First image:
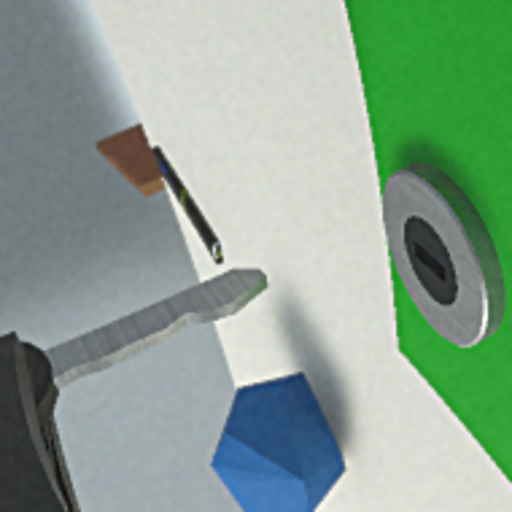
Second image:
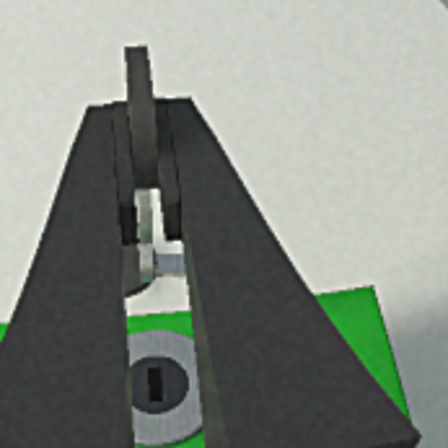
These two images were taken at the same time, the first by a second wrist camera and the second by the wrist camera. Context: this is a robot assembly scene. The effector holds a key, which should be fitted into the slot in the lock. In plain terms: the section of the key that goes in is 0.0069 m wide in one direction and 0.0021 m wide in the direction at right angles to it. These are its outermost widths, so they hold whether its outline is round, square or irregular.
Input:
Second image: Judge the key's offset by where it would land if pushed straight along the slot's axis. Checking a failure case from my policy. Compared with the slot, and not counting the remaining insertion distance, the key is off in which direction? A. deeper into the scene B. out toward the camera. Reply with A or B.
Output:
A
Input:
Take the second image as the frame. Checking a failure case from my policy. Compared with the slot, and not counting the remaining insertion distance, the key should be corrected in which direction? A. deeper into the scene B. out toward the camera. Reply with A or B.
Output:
B
